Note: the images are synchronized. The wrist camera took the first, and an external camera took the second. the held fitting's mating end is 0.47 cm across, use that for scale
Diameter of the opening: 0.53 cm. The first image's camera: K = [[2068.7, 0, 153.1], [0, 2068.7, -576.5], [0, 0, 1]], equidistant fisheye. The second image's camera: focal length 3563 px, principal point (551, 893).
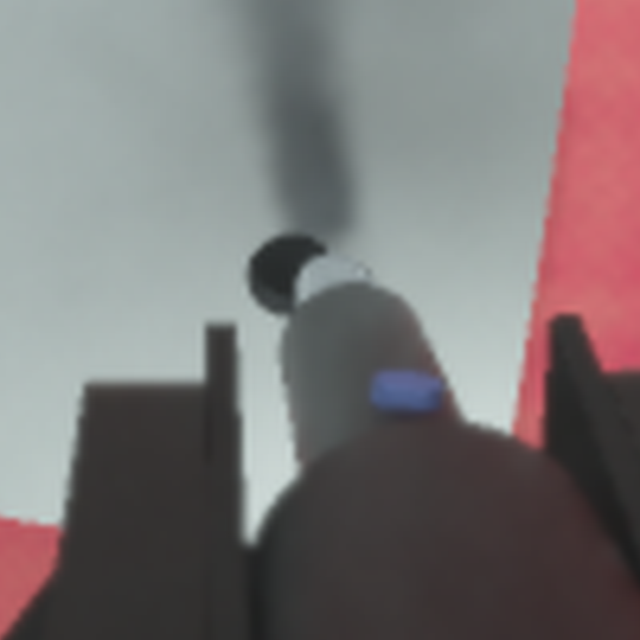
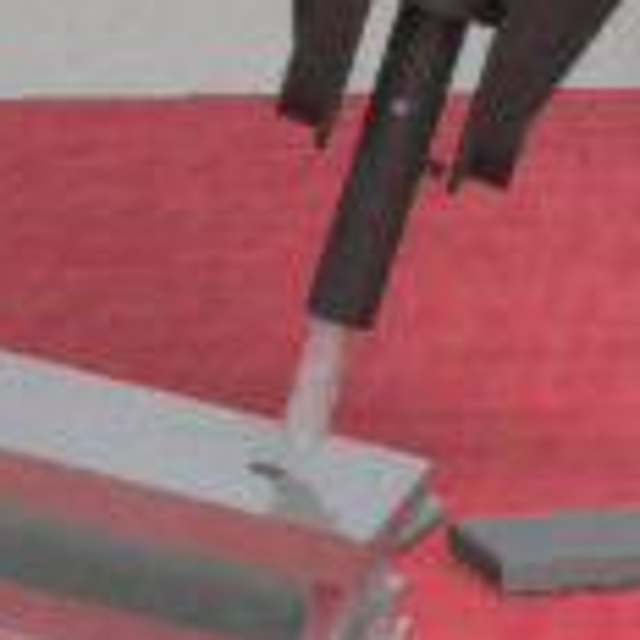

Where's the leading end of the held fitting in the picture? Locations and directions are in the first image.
(333, 291)

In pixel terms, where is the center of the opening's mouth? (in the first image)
(291, 276)

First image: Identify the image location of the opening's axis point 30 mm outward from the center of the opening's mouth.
(259, 428)

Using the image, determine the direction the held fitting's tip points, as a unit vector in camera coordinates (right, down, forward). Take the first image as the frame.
[0.02, 0.19, 0.98]

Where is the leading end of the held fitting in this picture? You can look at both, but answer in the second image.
(299, 442)

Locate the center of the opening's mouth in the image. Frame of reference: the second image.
(268, 470)

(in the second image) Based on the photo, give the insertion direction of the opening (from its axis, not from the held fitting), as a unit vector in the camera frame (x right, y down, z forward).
[-0.22, 0.92, 0.33]

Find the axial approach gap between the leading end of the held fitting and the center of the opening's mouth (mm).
3.8 mm

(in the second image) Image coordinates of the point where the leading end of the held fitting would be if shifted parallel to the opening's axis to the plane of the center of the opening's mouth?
(292, 475)

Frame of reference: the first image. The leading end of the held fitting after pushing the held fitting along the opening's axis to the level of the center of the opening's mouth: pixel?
(335, 276)

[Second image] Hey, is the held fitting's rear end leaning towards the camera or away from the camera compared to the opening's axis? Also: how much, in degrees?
Away, 1 degree

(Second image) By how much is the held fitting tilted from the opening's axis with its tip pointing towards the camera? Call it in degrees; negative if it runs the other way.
1

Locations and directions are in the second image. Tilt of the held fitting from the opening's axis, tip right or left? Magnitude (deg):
Left, 6 degrees

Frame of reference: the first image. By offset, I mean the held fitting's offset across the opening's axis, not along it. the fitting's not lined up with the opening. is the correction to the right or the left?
to the left

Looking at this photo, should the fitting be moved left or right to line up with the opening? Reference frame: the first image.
It should be moved left.
